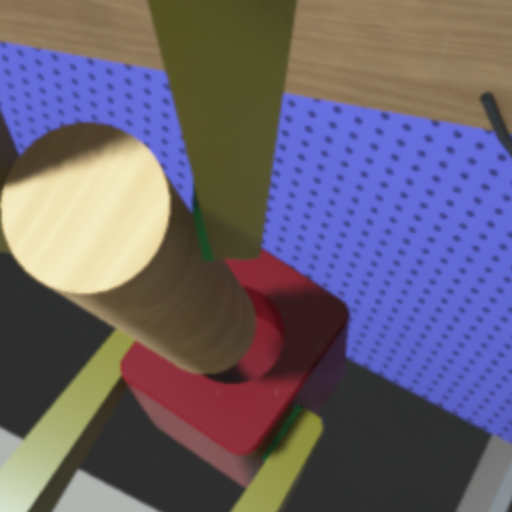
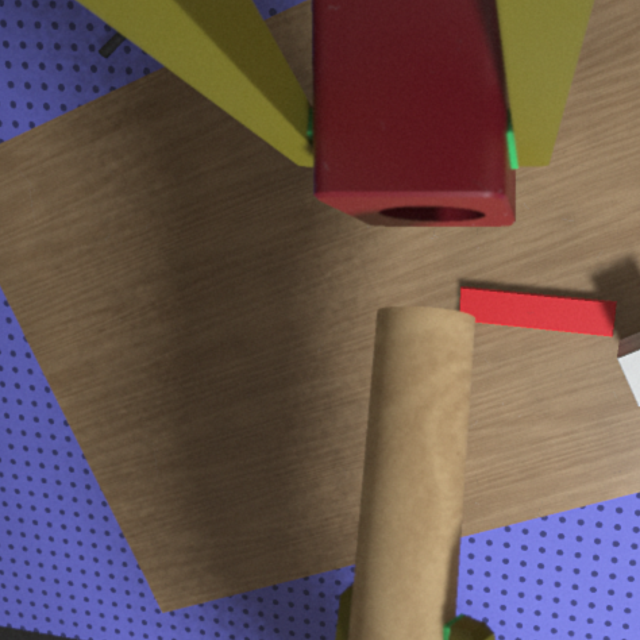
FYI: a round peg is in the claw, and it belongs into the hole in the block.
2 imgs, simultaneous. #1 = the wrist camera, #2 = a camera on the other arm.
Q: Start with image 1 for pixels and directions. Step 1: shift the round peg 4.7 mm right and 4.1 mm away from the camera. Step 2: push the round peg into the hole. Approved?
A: No. Tilt the round peg's tail end 6° right and 9° away from the camera, pivoting on its tip. Then make that move, and guide it straight in.
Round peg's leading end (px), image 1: [205, 323]
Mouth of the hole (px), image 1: [232, 334]
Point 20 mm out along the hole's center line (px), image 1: [224, 300]
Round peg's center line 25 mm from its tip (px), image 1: [179, 298]
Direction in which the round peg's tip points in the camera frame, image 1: [0.09, 0.00, 1.00]
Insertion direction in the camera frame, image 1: [0.03, 0.17, 0.98]
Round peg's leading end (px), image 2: [426, 315]
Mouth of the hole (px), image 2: [432, 214]
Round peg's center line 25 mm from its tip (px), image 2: [417, 438]
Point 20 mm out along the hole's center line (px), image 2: [433, 307]
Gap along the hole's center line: 21.6 mm
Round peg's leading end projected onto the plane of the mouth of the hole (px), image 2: [426, 209]
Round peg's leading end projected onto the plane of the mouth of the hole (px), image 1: [216, 357]
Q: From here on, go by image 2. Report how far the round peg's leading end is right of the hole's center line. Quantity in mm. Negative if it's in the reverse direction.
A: -1.4
